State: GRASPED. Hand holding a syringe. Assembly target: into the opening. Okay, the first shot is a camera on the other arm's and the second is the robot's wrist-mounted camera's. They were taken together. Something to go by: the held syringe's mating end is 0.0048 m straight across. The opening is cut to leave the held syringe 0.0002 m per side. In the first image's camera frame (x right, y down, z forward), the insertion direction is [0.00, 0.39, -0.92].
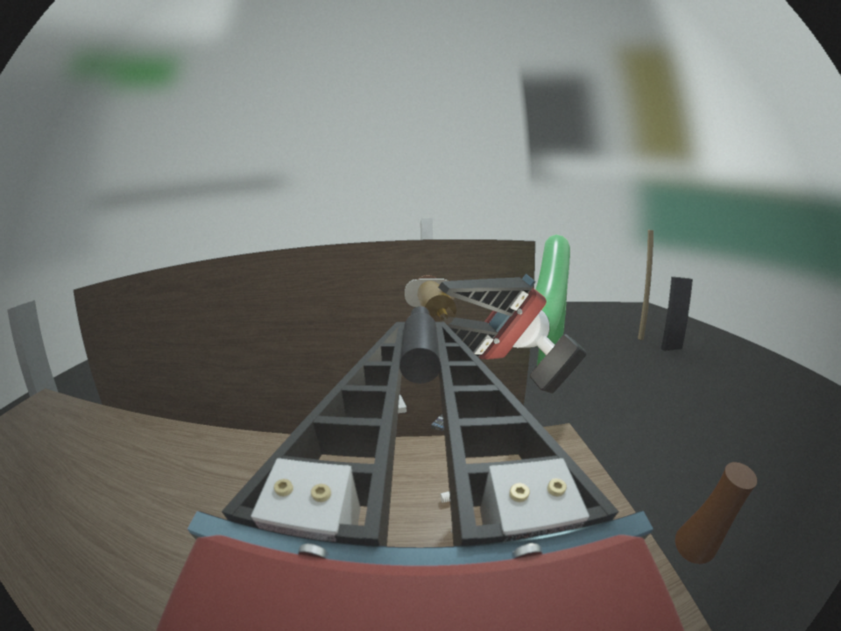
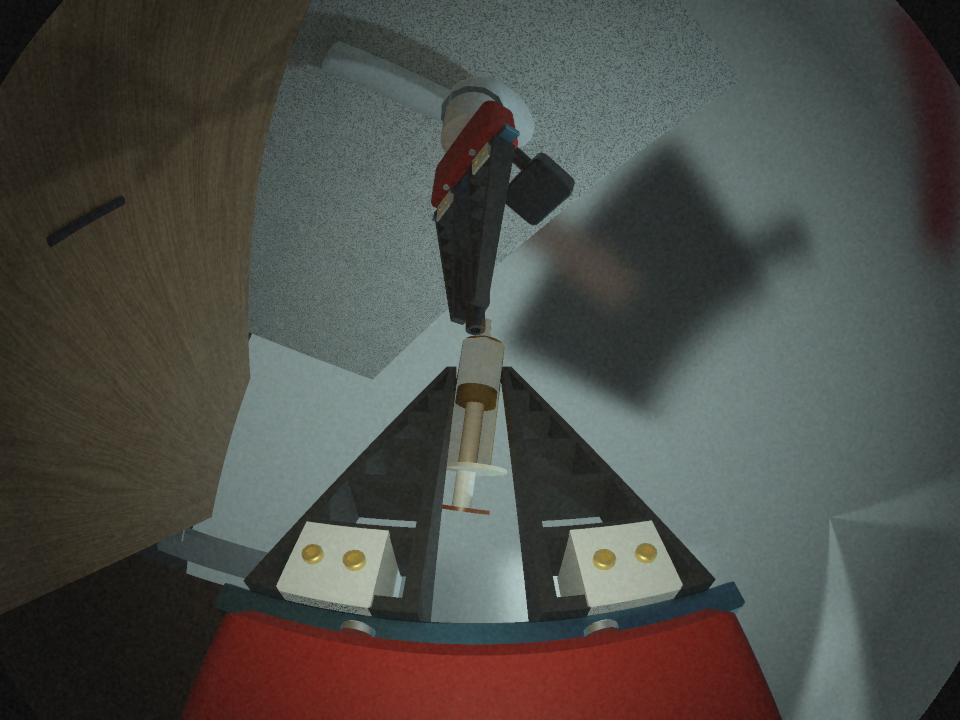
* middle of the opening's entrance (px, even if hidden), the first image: (420, 314)
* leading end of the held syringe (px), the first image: (444, 316)
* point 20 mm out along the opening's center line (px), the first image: (420, 302)
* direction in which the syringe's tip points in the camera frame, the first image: [0.08, 0.30, -0.95]
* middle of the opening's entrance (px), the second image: (475, 330)
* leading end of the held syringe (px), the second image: (486, 320)
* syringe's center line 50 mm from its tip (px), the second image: (471, 432)
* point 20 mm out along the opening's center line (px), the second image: (475, 369)
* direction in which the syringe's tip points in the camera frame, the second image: [0.13, -0.92, 0.38]
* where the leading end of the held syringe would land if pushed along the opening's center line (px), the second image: (486, 318)
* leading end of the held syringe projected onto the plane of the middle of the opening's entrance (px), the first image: (444, 317)
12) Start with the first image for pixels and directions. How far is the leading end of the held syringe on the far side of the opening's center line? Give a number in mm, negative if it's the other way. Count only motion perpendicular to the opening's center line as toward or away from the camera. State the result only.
3.0
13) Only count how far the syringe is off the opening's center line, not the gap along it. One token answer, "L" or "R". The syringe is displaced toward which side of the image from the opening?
R
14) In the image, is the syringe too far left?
No
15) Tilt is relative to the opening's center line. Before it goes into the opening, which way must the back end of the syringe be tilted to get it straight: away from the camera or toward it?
The back end must be tilted 5° toward the camera.
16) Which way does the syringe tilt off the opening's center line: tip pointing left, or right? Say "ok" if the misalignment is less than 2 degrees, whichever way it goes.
right
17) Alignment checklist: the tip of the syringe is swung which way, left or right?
right
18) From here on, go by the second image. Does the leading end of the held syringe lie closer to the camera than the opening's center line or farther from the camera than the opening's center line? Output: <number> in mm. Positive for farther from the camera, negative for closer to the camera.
-11.0
